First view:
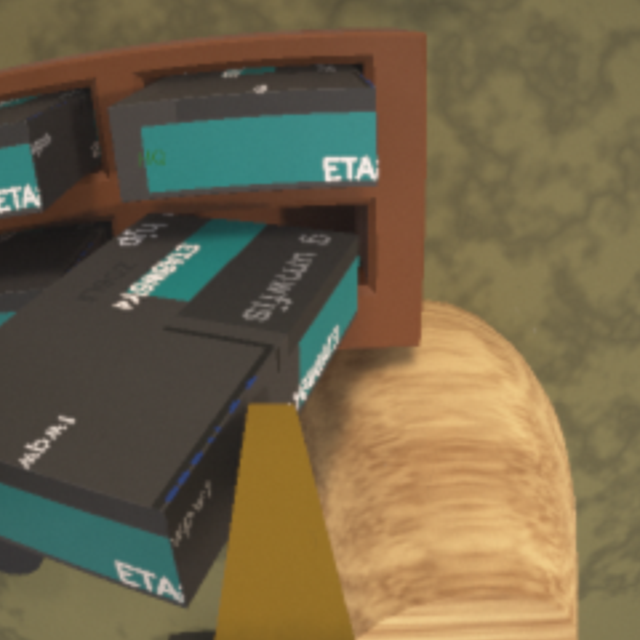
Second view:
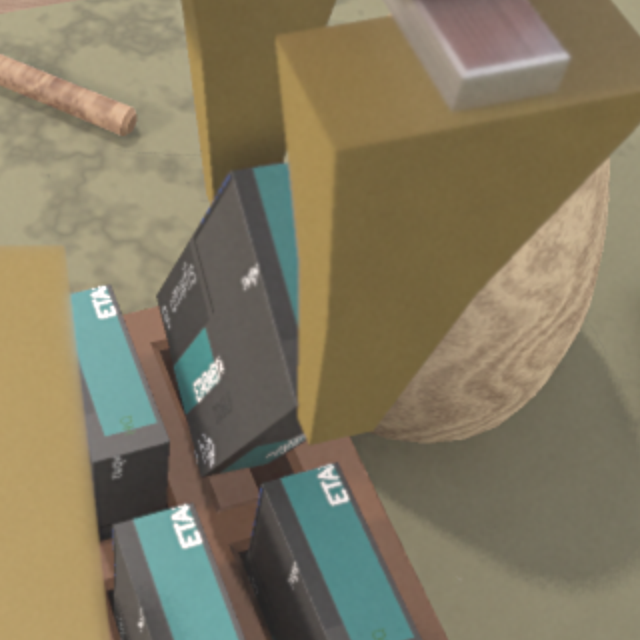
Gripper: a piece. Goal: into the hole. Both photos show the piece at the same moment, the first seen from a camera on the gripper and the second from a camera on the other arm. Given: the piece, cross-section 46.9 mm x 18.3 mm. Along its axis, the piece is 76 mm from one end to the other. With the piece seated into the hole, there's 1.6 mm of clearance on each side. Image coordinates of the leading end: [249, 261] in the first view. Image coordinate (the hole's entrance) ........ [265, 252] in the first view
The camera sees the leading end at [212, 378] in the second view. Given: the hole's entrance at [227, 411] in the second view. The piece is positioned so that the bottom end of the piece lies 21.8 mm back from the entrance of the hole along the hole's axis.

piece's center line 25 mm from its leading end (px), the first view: [195, 318]
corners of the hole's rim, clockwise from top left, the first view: [158, 218], [368, 206], [368, 288], [170, 298]
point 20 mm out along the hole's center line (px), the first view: [261, 283]
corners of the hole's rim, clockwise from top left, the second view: [159, 346], [232, 328], [300, 481], [221, 504]
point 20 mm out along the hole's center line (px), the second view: [232, 369]
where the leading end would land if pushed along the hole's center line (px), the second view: [207, 423]
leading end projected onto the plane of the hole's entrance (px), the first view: [255, 228]
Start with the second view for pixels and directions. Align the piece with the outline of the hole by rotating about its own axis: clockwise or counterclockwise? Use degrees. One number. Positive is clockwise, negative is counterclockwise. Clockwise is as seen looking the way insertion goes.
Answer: -2
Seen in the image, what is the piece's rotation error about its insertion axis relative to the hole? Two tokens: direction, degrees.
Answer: clockwise 2
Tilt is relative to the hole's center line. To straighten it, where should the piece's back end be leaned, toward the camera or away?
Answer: It should be leaned away from the camera.
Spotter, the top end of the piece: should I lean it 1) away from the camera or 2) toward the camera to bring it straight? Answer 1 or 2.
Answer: 1
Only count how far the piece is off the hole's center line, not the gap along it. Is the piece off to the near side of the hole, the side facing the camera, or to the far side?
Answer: near
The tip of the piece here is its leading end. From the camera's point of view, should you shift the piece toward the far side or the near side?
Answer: The far side
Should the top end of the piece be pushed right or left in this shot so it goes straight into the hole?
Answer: Left.
